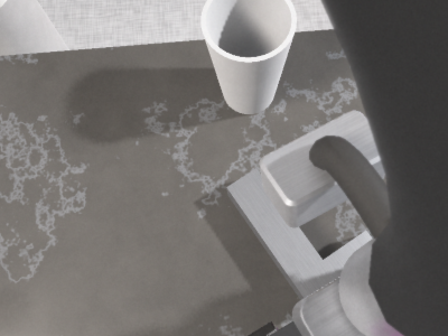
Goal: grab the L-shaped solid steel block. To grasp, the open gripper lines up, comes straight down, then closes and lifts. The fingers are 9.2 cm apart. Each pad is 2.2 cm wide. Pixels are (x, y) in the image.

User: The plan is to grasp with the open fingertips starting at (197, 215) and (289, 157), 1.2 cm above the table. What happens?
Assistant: It swings in the fingers, since they grip too far from its center of mass.
